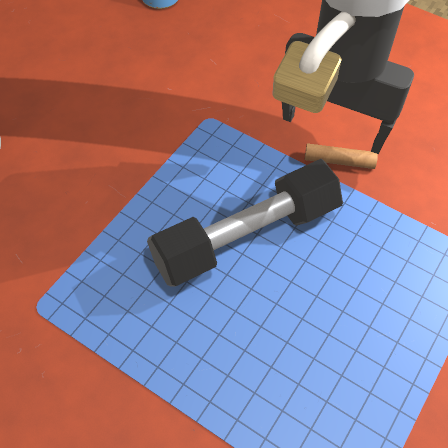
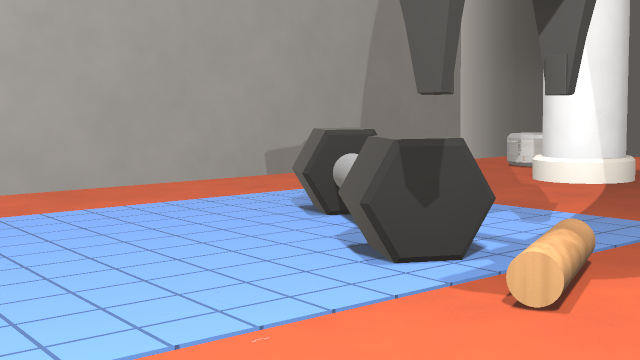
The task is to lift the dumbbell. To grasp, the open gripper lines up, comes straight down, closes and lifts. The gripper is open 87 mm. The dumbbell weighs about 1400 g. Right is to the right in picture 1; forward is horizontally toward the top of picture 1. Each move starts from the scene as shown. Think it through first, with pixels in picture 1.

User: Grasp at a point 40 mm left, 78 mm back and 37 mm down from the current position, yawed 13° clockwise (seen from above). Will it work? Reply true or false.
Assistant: Open fingertips: (259, 194) and (329, 240)
Their height above the table: 34 mm
Way in: clear.
The fingers overlap it by 4 mm from their tips.
They meet a corner or a slope.
That's too steep for friction to hold.
Answer: false

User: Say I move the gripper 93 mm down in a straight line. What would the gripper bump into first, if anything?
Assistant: Path of the gripper's tip: (331, 133) to (318, 187)
Height above the table: 72 mm to -21 mm
After 72 mm, a finger hits the table at (286, 159).
Answer: The table
